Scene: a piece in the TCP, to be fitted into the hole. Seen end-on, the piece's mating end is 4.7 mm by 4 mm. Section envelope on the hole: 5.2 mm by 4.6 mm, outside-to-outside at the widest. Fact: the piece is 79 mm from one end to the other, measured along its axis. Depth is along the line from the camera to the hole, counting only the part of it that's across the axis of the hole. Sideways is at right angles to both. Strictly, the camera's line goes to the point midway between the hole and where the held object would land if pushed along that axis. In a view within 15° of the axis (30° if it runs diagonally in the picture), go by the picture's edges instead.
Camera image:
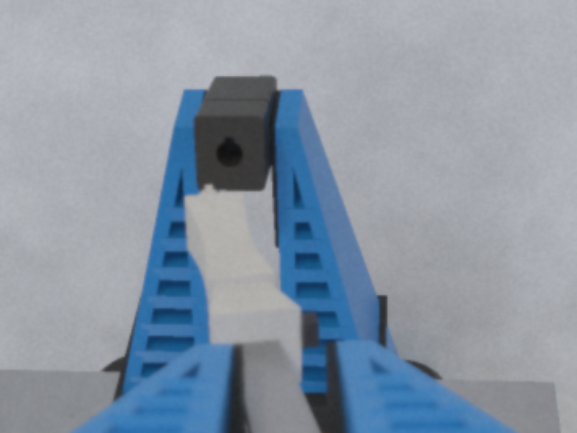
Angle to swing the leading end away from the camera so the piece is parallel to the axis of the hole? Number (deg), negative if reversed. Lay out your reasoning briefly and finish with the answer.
Leading end at x=208, y=201
50 mm back along its center line: x=256, y=350
If it were straight, that would be at x=150, y=354
The difference has a component of 34.8 px toward the camera
At about 7.63 px/mm, that's 34.8 / 7.63 = 4.6 mm
Its tail end leans asin(4.6 / 50) = 5° that way, so its leading end points away from the camera
Final answer: -5
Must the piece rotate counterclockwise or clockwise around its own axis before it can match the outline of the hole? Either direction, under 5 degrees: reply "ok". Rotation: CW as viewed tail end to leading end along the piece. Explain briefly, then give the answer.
Across its leading end, its midline runs from x=195, y=202 to x=222, y=200
Matched to the hole, that would run from x=195, y=202 to x=222, y=200
So it's rolled about 0°
Final answer: ok
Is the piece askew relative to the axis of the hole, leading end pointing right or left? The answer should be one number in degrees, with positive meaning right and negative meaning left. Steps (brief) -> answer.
Leading end at x=208, y=201
50 mm back along its center line: x=256, y=350
If it were straight, that would be at x=150, y=354
The difference has a component of 97.5 px right
At about 8.68 px/mm, that's 97.5 / 8.68 = 11.2 mm
Its tail end leans asin(11.2 / 50) = 13° that way, so its leading end points left
Final answer: -13
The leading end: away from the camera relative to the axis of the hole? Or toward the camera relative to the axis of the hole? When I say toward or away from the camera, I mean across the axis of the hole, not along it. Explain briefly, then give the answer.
Leading end at x=208, y=201, hole at x=229, y=154
Gap along the axis ≈ 25.4 mm
Pushed straight in, it lands at x=229, y=147
Its miss has a component of 6.2 px toward the camera
Scale that way ≈ 5.67 px/mm
Offset = 6.2 / 5.67 = 1.1 mm
Final answer: Toward
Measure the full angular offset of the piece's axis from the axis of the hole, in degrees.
14 degrees
